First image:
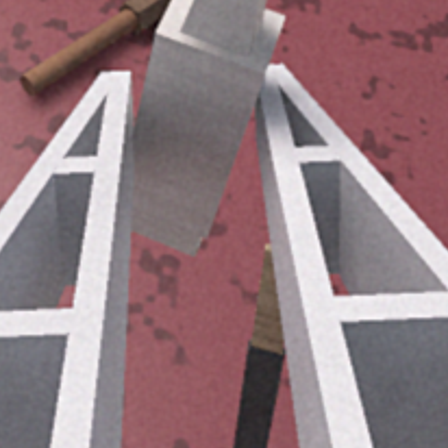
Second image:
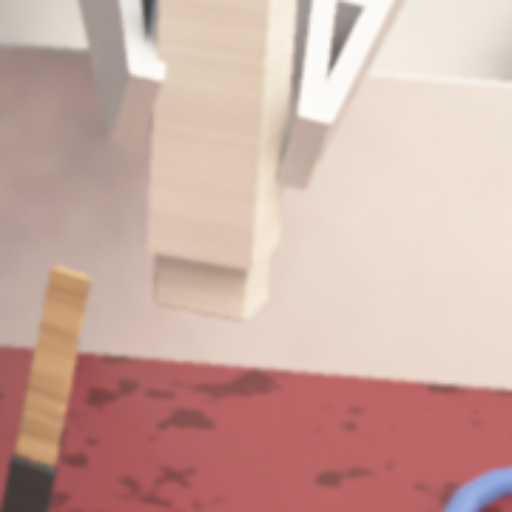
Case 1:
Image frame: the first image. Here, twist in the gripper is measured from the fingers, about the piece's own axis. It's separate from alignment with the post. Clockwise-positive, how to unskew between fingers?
-20°
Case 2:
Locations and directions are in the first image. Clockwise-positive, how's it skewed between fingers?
+20°
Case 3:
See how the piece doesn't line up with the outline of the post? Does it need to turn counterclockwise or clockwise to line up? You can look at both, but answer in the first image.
counterclockwise
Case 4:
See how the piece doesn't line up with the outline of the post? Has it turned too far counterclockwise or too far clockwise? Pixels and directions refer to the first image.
clockwise
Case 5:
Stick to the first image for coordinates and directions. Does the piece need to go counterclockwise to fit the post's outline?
Yes
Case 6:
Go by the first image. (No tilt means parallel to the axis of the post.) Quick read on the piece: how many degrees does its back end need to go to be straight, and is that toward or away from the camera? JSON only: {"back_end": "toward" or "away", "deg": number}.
{"back_end": "away", "deg": 2}
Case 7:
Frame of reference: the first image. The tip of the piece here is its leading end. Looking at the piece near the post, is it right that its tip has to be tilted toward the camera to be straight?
Yes
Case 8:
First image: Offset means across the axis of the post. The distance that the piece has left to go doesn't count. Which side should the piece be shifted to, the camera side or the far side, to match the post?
The camera side, 1.9 mm.
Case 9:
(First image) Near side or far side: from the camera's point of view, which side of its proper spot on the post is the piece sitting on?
Far side
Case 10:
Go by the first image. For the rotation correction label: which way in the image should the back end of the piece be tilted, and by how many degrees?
Left, 8°
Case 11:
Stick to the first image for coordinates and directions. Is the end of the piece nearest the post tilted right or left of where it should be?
left
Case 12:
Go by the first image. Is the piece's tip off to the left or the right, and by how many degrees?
The left, 8°
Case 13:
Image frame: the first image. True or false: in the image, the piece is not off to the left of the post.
False
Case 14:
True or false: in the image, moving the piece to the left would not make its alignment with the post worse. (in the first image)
False
